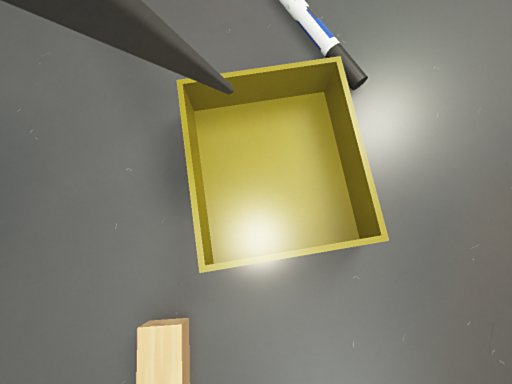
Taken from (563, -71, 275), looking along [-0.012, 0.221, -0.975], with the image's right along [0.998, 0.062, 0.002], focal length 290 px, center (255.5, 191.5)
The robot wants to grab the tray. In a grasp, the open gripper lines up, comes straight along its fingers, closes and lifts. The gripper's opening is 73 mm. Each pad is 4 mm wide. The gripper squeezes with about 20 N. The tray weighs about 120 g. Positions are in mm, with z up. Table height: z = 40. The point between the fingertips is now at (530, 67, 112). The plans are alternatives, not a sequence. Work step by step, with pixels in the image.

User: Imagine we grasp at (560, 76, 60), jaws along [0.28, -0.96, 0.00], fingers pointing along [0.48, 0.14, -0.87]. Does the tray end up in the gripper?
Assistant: Open fingertips: (253, 41) and (272, 116)
Their height above the table: 20 mm
Way in: clear.
The fingers overlap it by 29 mm from their tips.
Width at the pads: 4 mm
Once gripped, the pads press on it head-on.
Weight: about 120 g
Center of mass: (273, 167)
The pads can hold that.
Answer: Yes.

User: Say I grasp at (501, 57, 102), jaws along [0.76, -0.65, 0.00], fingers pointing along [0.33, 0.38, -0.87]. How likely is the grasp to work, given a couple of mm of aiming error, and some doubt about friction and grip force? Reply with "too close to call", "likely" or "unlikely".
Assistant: Open fingertips: (142, 27) and (214, 92)
Their height above the table: 62 mm
Way in: clear.
Between the pads: nothing. They close 20 mm short of it.
Answer: unlikely

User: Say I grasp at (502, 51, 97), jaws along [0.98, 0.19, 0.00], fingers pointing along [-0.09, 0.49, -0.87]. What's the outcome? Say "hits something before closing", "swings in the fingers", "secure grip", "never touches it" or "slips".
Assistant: Open fingertips: (126, 77) and (231, 65)
Their height above the table: 57 mm
Way in: clear.
Between the pads: nothing. They close 27 mm to the side of it.
Answer: never touches it

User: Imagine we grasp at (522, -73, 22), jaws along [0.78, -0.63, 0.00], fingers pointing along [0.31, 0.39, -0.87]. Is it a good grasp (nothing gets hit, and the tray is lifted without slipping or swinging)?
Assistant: Open fingertips: (178, 228) and (239, 287)
Their height above the table: -18 mm
Way in: a finger hits the table at (158, 233).
Answer: No
